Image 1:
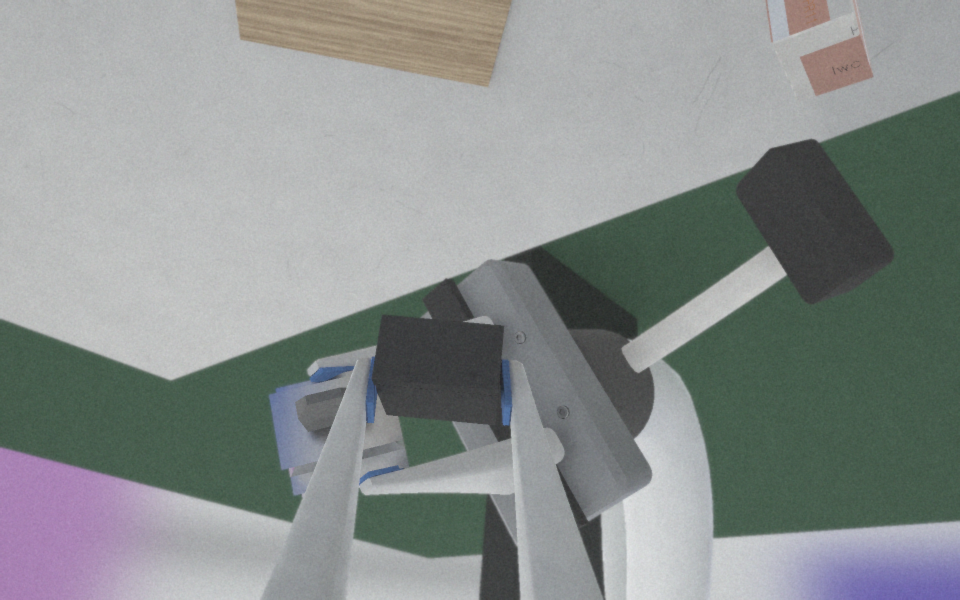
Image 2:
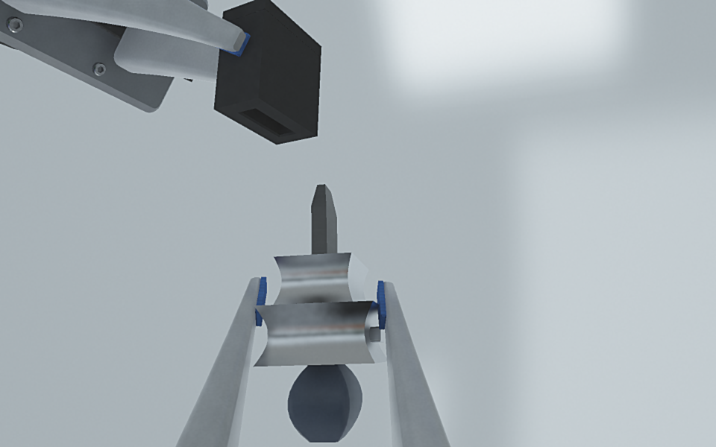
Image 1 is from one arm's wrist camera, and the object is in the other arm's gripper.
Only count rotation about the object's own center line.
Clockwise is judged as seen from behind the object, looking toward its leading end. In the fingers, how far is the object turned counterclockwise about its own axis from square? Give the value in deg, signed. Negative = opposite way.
13
